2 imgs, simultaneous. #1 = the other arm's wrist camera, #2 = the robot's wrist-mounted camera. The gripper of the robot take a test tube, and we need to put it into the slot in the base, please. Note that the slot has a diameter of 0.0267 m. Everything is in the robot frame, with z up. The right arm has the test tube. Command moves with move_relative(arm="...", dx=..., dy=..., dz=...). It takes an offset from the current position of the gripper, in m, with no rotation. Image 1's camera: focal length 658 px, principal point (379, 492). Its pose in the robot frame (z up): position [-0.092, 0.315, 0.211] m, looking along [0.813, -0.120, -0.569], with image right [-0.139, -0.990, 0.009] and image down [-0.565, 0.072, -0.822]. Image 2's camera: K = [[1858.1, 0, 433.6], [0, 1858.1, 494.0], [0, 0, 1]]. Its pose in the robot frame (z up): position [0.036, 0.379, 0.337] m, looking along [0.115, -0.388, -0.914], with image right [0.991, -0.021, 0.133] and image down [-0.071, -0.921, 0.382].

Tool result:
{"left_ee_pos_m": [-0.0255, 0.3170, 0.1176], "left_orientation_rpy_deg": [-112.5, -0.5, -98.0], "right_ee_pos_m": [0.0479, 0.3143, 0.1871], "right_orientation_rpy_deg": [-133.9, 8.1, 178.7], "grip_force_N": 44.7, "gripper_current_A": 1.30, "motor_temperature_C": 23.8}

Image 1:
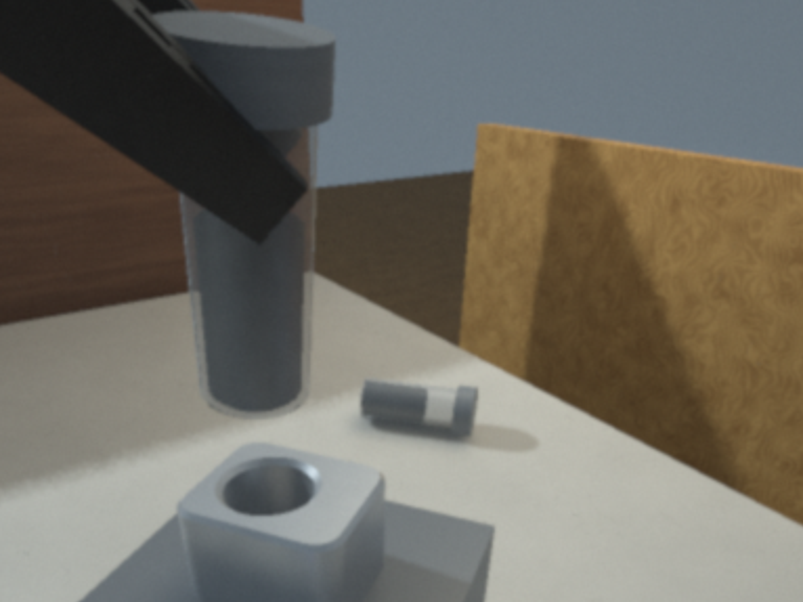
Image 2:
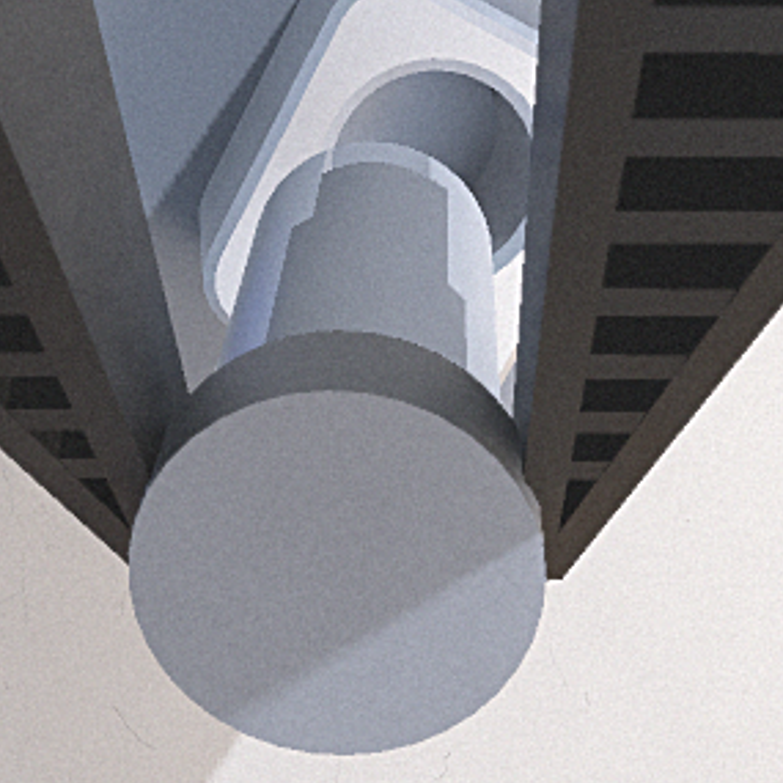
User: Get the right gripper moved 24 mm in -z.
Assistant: move_relative(arm="right", dx=0.0000, dy=0.0000, dz=-0.0240)
